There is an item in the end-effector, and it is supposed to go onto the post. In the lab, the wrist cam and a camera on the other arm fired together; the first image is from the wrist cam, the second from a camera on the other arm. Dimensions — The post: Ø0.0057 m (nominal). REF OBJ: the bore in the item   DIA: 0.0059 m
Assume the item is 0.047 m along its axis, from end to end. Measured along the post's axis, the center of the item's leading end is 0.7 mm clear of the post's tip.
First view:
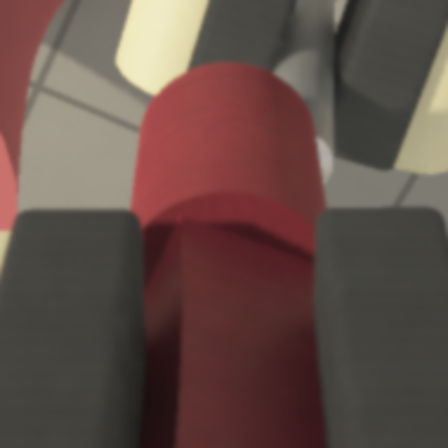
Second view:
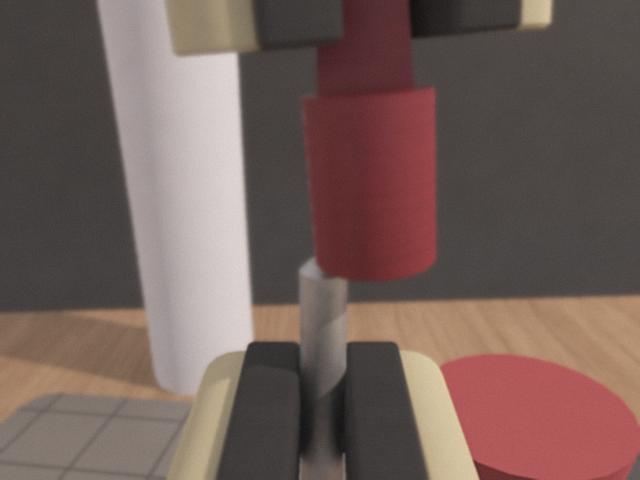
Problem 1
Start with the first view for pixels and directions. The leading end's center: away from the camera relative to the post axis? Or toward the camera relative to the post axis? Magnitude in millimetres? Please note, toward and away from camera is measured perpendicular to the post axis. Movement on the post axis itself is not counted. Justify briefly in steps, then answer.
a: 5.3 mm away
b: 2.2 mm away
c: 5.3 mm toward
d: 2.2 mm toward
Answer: The first view: leading end at (227, 140), post at (296, 170)
The second view: leading end at (374, 258), post at (323, 260)
Let g be the gap along the axis, d the offset away from the first view's camera, and s the offset to the right in the first view
s ≈ -5.5 mm
In the first view it looks -1.8 mm out along the axis: 0.5 g + 0.86 d + 0.05 s = -1.8
In the second view it looks 0.3 mm out along the axis: 0.94 g + 0.34 d - 0.07 s = 0.3
Solving: g = 0.7 mm, d = -2.2 mm
Final answer: d

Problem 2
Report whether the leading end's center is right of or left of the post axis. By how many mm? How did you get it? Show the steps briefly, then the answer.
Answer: Leading end at (227, 140), post at (296, 170)
Gap along the axis ≈ 0.7 mm
Pushed straight on, it lands at (228, 136)
Its miss has a component of 71.2 px left
Scale that way ≈ 12.99 px/mm
Offset = 71.2 / 12.99 = 5.5 mm
Final answer: left, 5.5 mm

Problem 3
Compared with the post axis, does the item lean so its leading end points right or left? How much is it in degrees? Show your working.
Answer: Leading end at (227, 140)
30 mm back along its center line: (229, 412)
If it were straight, that would be at (181, 410)
The difference has a component of 48.4 px right
At about 18.45 px/mm, that's 48.4 / 18.45 = 2.6 mm
Its back end leans asin(2.6 / 30) = 5° that way, so its leading end points left
Final answer: left, 5°
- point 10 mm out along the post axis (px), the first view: (291, 243)
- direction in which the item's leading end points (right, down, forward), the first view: [0.01, -0.37, 0.93]
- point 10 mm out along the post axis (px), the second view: (324, 175)
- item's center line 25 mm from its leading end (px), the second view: (363, 22)
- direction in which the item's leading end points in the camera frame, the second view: [0.08, 0.94, 0.33]
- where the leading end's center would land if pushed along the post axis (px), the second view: (374, 264)

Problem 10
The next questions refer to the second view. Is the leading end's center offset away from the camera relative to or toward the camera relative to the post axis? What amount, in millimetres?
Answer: toward, 0.8 mm

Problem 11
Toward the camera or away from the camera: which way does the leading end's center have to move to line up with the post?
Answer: away
